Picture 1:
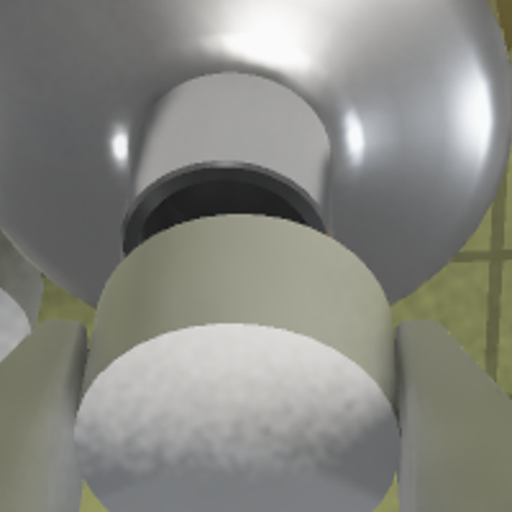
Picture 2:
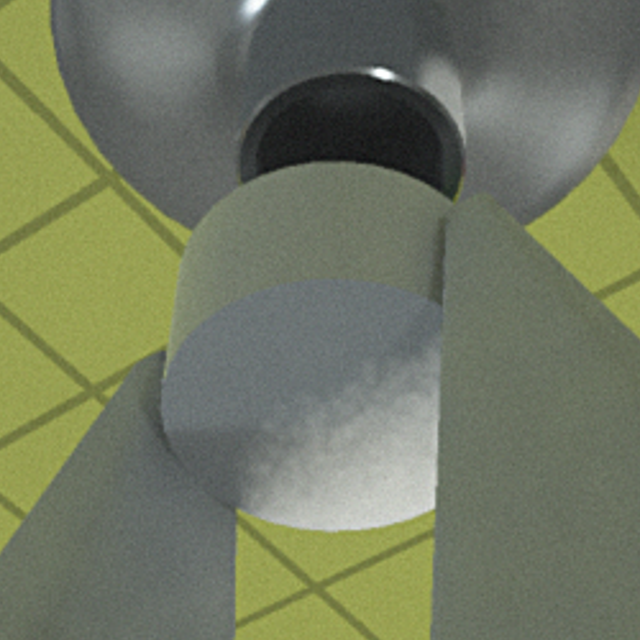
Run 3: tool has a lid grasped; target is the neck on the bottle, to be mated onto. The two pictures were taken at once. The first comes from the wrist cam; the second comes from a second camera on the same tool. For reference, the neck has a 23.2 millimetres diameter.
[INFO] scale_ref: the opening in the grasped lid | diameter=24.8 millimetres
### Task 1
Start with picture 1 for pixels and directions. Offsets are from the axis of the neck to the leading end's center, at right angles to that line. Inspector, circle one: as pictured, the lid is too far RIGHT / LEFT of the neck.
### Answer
Right

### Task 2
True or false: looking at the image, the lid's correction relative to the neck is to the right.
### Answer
False

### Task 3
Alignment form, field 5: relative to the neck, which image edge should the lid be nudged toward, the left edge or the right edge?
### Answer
Left edge

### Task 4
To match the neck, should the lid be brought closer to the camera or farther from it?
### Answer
Farther

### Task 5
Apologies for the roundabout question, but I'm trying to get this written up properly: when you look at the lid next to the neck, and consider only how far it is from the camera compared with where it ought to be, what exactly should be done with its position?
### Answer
Move it farther from the camera

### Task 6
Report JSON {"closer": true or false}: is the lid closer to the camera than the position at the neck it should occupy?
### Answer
{"closer": true}
